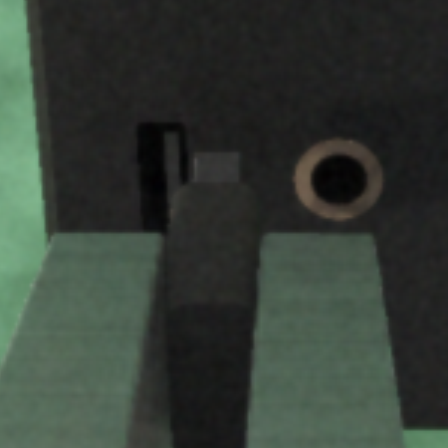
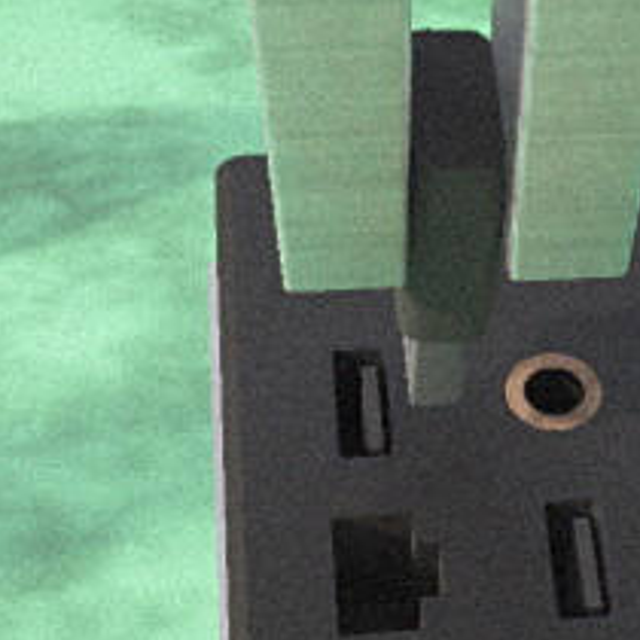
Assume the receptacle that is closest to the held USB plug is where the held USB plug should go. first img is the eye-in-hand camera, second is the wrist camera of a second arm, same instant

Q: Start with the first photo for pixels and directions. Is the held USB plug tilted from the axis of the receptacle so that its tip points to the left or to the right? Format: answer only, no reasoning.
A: Left
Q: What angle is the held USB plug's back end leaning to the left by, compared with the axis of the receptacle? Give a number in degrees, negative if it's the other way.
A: -2
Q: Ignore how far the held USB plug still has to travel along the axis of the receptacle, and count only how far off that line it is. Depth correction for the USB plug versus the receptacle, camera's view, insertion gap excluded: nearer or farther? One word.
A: farther
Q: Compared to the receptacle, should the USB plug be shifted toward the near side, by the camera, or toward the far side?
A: Toward the far side, 1.3 mm.
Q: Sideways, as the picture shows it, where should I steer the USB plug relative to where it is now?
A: Further left
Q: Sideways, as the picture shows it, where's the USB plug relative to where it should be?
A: Too far right
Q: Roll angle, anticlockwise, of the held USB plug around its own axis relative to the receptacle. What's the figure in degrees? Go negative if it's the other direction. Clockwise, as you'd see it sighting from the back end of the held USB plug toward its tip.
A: 0
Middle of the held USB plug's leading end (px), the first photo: [220, 206]
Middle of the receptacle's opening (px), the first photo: [163, 179]
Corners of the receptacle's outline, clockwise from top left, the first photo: [135, 122], [186, 122], [190, 233], [142, 233]
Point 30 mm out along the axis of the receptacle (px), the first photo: [135, 328]
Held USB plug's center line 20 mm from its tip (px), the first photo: [216, 306]
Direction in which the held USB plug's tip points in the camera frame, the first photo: [-0.05, -0.50, 0.87]
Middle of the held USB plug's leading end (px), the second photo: [429, 353]
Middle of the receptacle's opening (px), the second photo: [362, 402]
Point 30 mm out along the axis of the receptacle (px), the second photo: [360, 184]
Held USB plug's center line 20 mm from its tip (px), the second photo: [443, 207]
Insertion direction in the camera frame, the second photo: [-0.13, 0.62, 0.77]
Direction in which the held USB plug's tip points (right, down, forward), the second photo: [-0.17, 0.62, 0.76]
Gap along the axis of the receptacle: 6.6 mm
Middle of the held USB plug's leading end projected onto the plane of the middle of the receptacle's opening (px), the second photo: [428, 396]
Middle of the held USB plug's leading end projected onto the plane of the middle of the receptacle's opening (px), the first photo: [223, 177]
